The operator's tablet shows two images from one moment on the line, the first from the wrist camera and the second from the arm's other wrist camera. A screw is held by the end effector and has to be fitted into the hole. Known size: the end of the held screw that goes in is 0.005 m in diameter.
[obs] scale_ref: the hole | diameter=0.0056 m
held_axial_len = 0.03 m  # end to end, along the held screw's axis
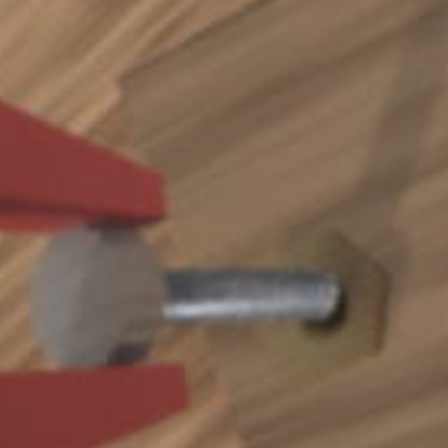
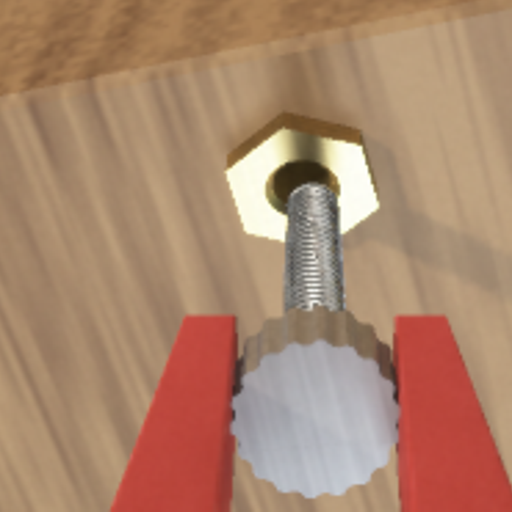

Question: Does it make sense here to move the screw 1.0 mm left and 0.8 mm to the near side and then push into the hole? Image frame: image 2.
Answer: Not yet. Swing the screw's rear end 15.1° to the far side, pivoting on its leading end. Then make that move, and slide it straight in.
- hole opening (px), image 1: [317, 304]
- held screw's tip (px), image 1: [317, 293]
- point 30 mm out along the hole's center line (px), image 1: [160, 301]
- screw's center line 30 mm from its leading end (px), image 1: [80, 299]
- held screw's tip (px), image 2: [313, 207]
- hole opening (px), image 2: [302, 189]
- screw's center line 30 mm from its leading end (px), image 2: [315, 415]
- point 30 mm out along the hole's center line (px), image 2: [298, 482]
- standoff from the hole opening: 1.4 mm
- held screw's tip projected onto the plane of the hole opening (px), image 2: [313, 196]
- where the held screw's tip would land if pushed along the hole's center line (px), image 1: [323, 293]

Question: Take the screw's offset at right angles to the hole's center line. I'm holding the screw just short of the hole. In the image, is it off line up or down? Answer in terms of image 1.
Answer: up
